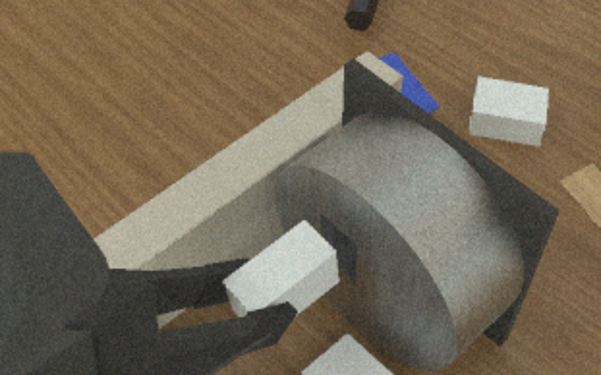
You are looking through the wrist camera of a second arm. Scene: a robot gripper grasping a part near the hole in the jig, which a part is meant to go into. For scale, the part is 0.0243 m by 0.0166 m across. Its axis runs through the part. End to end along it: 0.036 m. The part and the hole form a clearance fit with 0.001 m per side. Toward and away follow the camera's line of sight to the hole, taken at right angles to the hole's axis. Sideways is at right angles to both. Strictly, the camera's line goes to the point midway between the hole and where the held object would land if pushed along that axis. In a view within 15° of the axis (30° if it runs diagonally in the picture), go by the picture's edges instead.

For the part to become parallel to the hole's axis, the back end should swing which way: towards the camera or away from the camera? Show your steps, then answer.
If it were straight, the part would be seen about 69° from end-on
It's seen about 75° from end-on
Its back end leans 75 - 69 = 6° away from the camera, so its leading end points towards the camera
Answer: towards
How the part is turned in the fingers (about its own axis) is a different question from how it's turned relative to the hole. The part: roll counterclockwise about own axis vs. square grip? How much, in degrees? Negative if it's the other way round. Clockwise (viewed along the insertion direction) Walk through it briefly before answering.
Across its leading end, its midline runs from [307, 235] to [338, 267]
Square in the fingers, that would run from [307, 235] to [338, 267]
So it's rolled about 0°
Answer: 0
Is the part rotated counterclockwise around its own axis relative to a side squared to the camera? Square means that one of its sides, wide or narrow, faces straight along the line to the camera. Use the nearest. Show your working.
Across its leading end, its midline runs from [307, 235] to [338, 267]
Square to the camera, that would run from [308, 232] to [337, 269]
So it's rolled about 23° counterclockwise
Answer: yes
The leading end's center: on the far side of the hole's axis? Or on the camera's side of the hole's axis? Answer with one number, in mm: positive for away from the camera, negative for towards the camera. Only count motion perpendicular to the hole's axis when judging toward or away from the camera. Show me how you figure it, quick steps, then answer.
Leading end at [322, 251], hole at [338, 249]
Gap along the axis ≈ 8.3 mm
Pushed straight in, it lands at [339, 237]
Its miss has a component of 8.2 px towards the camera
Scale that way ≈ 1.06 px/mm
Offset = 8.2 / 1.06 = 7.7 mm
Answer: -7.7
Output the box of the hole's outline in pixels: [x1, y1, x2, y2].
[321, 213, 357, 283]
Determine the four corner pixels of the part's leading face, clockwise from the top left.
[304, 219], [336, 251], [339, 281], [309, 250]
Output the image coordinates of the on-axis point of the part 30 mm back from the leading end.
[255, 302]
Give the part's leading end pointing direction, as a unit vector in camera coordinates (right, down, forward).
[0.74, -0.51, 0.44]
